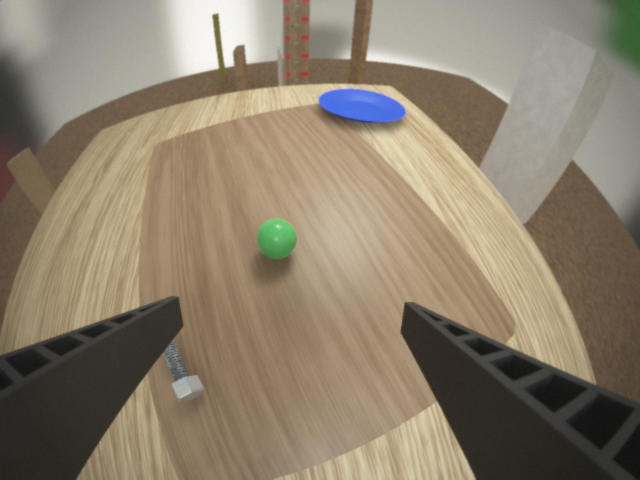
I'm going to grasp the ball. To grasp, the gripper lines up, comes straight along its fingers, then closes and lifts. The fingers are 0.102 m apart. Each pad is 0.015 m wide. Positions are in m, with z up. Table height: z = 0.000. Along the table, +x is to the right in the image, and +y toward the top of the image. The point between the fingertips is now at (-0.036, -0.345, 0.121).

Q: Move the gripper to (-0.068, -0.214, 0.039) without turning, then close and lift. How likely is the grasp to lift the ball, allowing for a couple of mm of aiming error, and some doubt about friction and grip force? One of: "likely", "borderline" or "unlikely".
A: unlikely

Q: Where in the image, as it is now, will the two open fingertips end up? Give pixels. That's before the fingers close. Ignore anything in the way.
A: (223, 216) and (322, 217)

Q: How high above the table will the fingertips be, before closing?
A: 0.039 m
